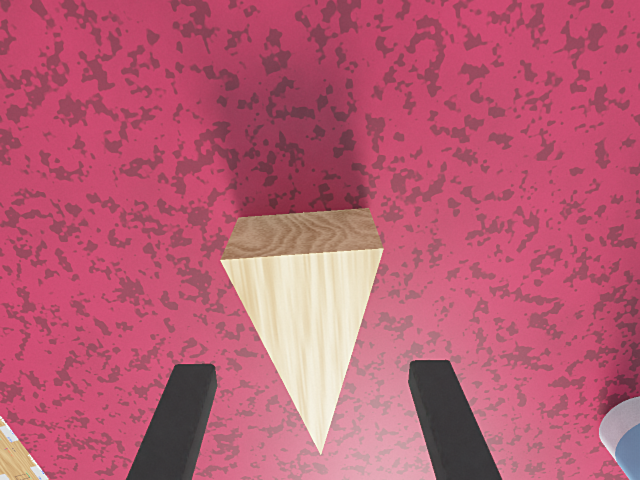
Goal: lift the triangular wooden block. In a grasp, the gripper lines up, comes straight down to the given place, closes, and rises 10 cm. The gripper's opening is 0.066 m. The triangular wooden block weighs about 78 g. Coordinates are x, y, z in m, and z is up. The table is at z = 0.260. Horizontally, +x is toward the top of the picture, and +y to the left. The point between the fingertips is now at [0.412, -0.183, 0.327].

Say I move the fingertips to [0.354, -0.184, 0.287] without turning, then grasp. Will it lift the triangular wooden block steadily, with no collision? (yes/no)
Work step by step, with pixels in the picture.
Open fingertips: [244, 416] and [382, 414]
Their height above the table: 0.027 m
Way in: clear.
The fingers overlap it by 0.017 m from their tips.
Width at the pads: 0.005 m
Once gripped, the pads press on it about 15° from head-on.
Weight: about 78 g
Center of mass: [309, 301], 0.060 m horizontally from the middle of where it's gripped
The pads can hold that.
Answer: yes

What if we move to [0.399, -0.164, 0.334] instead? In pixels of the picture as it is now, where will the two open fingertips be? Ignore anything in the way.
[157, 421] and [352, 418]

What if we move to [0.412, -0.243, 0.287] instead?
[374, 311] and [528, 309]
